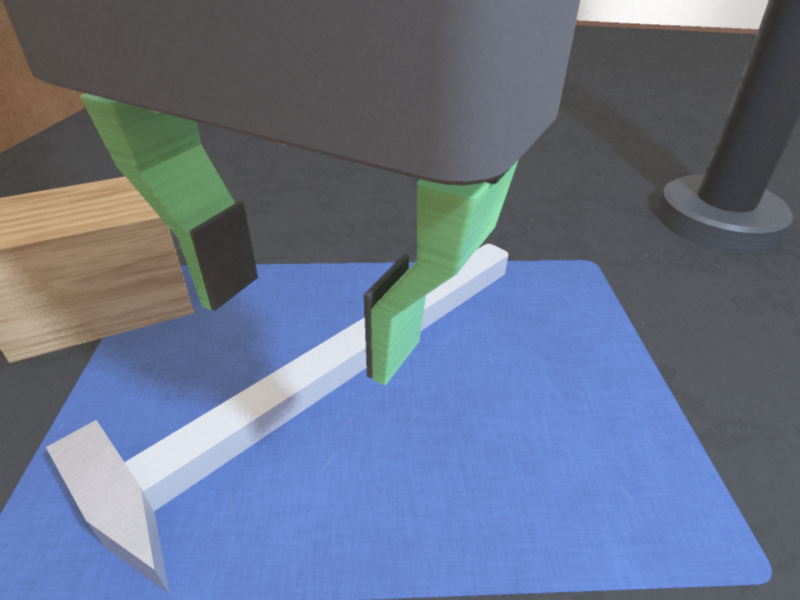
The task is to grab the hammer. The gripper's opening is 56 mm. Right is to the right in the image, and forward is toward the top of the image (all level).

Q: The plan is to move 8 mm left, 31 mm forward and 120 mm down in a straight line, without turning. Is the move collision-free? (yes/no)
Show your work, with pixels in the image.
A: Path of the gripper's tip: (306, 322) to (323, 462)
Height above the table: 102 mm to -18 mm
After 91 mm, a finger hits the hammer at (282, 396).
Answer: no
